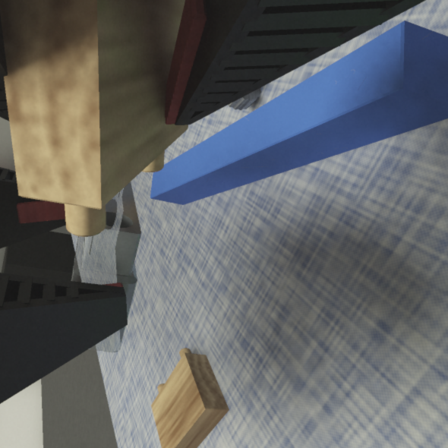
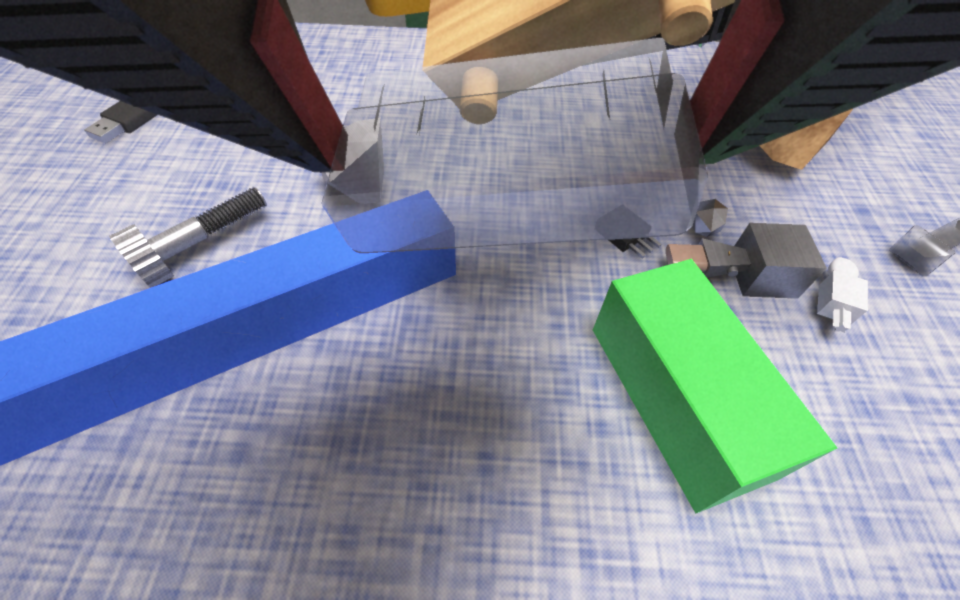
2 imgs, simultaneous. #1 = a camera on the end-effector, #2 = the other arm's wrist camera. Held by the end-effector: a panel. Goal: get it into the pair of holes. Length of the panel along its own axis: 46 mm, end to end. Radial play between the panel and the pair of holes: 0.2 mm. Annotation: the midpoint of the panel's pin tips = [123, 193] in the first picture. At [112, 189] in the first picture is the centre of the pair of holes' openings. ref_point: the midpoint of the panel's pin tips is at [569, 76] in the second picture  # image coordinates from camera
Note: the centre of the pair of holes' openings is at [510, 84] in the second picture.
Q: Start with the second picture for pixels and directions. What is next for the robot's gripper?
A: Tilt the panel's back end 10.9° further from the camera, pivoting on its leading end. Roll it 23.4° anticlockwise, as seen from its back end. Shift the panel 10.5 mm to the left and 1.4 mm nearer to the camera. Then push it straight in.
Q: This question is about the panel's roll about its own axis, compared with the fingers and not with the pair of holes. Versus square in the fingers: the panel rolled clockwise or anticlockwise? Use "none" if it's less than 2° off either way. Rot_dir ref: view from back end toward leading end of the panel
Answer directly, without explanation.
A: Clockwise
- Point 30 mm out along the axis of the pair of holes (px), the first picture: [136, 66]
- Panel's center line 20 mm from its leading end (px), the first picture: [124, 104]
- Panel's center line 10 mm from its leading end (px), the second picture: [569, 34]
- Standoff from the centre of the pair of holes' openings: 2.9 mm
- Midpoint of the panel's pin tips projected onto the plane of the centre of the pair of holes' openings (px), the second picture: [570, 87]
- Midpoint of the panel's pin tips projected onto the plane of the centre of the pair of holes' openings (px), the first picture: [121, 205]
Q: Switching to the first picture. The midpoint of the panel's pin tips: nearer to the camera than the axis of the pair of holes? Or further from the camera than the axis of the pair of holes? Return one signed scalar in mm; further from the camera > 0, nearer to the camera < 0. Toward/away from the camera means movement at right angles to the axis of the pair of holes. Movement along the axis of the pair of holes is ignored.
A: -10.2
